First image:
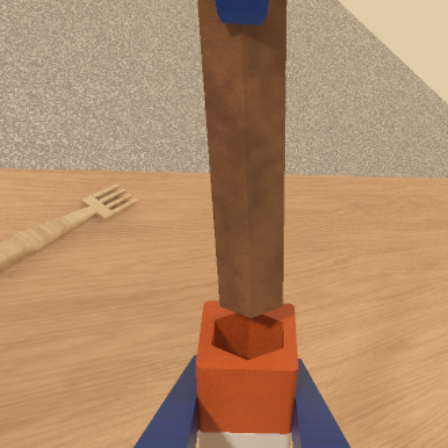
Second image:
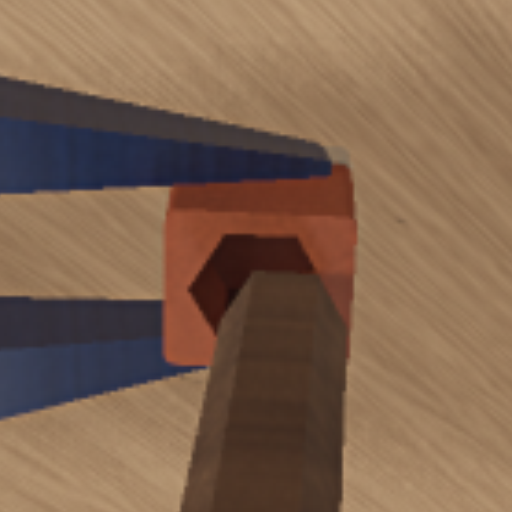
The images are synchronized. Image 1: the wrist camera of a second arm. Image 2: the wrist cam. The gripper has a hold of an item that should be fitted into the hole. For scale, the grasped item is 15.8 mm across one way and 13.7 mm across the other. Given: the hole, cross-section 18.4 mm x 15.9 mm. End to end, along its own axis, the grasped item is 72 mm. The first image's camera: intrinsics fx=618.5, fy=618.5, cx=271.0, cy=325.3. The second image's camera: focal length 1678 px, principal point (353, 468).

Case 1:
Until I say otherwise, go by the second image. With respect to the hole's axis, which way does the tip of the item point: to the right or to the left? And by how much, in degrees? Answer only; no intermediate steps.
Right, 3°

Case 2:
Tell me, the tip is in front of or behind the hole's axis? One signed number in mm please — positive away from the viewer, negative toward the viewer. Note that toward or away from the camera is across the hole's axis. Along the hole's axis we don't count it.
0.6

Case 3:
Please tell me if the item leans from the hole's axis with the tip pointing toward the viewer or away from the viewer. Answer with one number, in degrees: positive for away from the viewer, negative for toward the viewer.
3

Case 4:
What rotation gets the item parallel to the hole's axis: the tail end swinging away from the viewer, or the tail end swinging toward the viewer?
Away

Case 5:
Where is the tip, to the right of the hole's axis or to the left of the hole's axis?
Right

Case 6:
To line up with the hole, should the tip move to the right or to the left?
Left
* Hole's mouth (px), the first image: (248, 333)
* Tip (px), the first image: (251, 298)
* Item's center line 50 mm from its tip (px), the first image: (244, 67)
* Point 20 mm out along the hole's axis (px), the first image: (250, 258)
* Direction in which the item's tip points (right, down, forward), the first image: [0.00, 0.76, 0.65]
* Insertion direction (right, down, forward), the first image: [-0.05, 0.79, 0.62]
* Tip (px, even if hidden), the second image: (284, 321)
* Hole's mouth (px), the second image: (259, 292)
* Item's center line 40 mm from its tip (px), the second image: (266, 465)
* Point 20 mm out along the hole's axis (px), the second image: (256, 361)
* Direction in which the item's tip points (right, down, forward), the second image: [0.01, -0.45, 0.89]
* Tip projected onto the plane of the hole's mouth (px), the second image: (284, 297)
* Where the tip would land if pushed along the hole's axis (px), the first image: (250, 324)

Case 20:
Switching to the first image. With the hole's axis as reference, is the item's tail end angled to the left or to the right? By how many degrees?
Left, 3°

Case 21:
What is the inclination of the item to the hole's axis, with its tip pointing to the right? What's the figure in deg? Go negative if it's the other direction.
3

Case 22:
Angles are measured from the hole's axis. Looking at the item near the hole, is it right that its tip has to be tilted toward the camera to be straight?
Yes
